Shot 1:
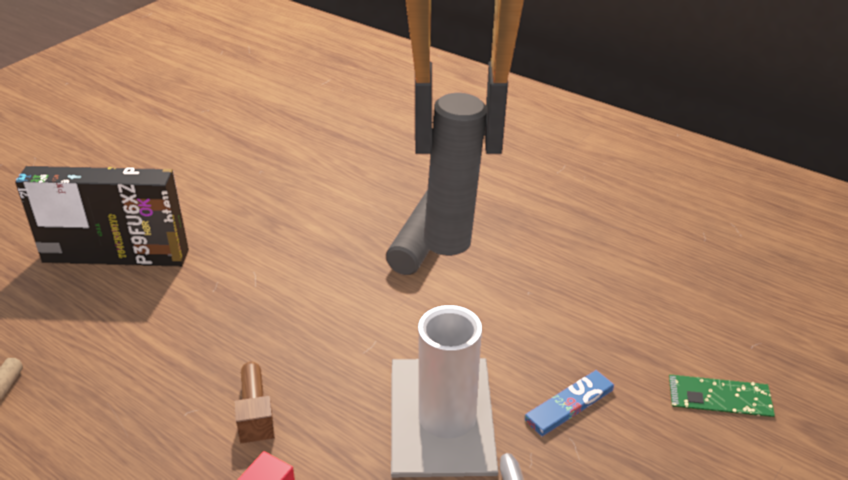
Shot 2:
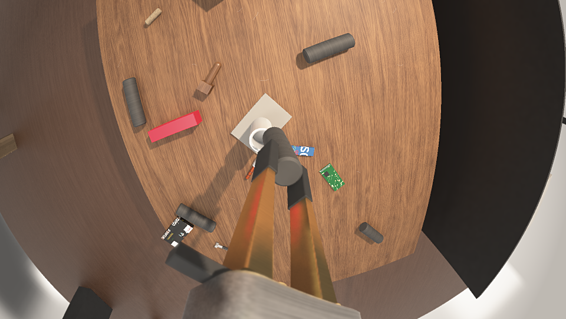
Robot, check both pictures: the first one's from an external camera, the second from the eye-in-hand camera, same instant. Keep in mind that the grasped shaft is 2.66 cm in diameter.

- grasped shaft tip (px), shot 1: [446, 243]
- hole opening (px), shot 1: [450, 326]
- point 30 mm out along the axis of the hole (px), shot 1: [451, 286]
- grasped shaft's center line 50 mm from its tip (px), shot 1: [454, 167]
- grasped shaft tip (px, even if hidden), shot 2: [273, 137]
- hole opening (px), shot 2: [261, 140]
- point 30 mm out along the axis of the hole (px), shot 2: [262, 148]
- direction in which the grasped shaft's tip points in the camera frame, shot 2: [-0.16, -0.43, 0.89]
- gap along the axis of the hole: 43.0 mm
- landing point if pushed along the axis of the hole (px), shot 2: [271, 128]
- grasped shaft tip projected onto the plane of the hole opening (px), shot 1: [445, 300]
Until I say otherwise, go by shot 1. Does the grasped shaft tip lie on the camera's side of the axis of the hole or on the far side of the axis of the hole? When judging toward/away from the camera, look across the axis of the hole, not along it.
far side
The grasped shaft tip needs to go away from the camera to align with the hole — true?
no
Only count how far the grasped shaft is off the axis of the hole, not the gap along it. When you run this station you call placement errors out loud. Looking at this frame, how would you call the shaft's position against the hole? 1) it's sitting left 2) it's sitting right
1
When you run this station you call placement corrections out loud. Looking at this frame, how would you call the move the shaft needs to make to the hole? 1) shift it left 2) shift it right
2
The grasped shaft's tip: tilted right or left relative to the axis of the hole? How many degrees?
left, 3 degrees
